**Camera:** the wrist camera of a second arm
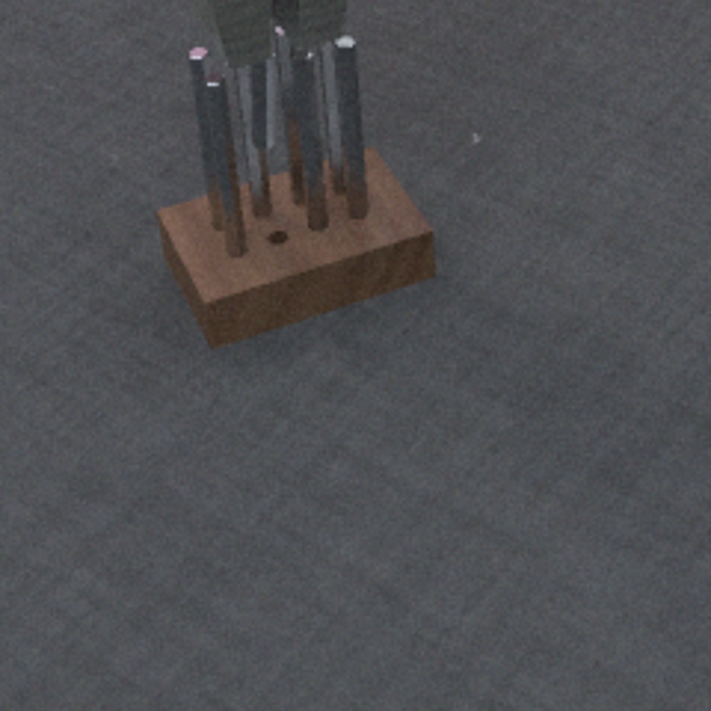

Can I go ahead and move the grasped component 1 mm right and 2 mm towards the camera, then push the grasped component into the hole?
Not yet. Tilt the grasped component's back end 5° left, pivoting on its leading end. Roll it 2° clockwise, as seen from its back end. Then make that move, and guide it straight in.
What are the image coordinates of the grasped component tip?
(262, 145)
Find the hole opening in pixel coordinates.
(278, 237)
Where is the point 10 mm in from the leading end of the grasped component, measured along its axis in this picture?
(262, 87)
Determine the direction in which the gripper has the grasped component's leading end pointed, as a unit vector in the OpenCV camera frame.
[-0.04, 0.86, 0.52]
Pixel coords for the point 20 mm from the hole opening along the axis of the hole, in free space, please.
(265, 131)
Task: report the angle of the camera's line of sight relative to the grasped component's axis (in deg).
56
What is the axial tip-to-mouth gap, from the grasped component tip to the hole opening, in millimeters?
16
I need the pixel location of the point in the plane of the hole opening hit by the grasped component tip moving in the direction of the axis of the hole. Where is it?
(272, 230)
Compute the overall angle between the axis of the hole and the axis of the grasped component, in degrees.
6
